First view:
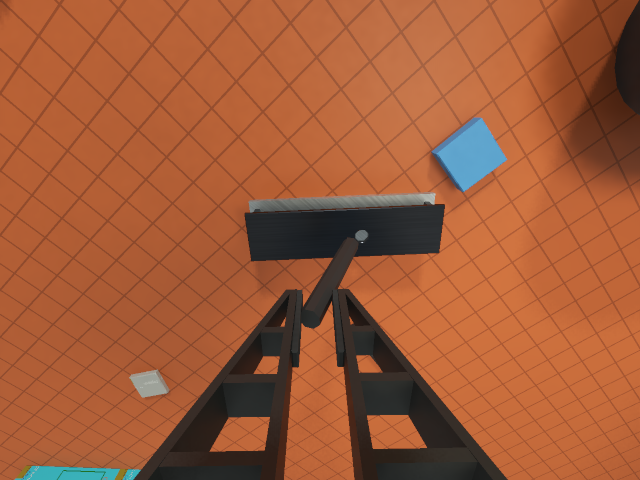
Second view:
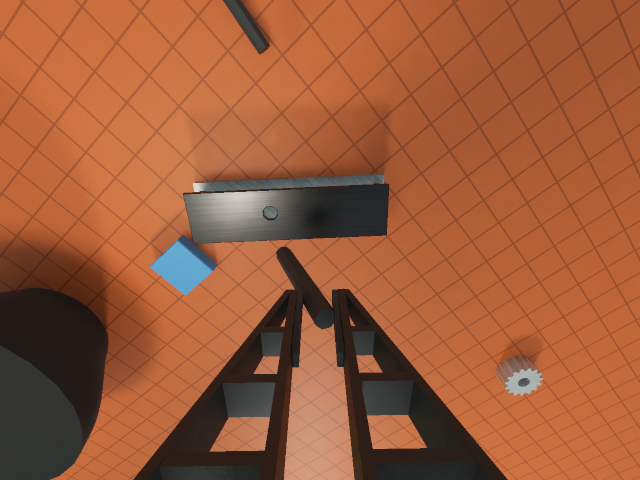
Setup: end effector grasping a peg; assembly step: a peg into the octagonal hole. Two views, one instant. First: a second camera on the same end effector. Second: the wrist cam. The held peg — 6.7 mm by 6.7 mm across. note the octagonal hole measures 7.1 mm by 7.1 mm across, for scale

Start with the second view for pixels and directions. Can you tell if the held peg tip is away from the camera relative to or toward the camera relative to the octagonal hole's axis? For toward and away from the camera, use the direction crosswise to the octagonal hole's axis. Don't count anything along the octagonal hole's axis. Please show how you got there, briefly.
The second view: leading end at (283, 253), octagonal hole at (270, 213)
The first view: leading end at (350, 244), octagonal hole at (361, 236)
Let g be the gap along the axis, d the offset away from the second view's camera, and s the offset to the right in the second view
s ≈ 12.0 mm
In the second view it looks 14.4 mm out along the axis: 0.35 g + 0.93 d - 0.1 s = 14.4
In the first view it looks 1.8 mm out along the axis: 0.41 g - 0.7 d - 0.58 s = 1.8
Solving: g = 30.4 mm, d = 5.3 mm
So: Away
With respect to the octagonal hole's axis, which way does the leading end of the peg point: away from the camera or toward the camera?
Away
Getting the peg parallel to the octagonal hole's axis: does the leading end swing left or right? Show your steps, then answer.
Leading end at (283, 253)
50 mm back along its center line: (322, 314)
If it were straight, that would be at (267, 325)
The difference has a component of 48.9 px right
At about 3.23 px/mm, that's 48.9 / 3.23 = 15.1 mm
Its back end leans asin(15.1 / 50) = 18° that way, so its leading end points left
So: Right
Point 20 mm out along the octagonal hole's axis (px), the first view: (367, 252)
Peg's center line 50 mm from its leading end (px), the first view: (312, 313)
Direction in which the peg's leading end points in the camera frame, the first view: [0.32, -0.41, 0.85]
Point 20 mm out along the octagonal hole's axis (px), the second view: (264, 226)
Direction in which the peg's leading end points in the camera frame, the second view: [-0.35, -0.34, 0.88]
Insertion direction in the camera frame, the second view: [-0.01, -0.40, 0.92]
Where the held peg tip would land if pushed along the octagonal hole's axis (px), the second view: (288, 229)
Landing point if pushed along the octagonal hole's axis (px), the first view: (345, 221)
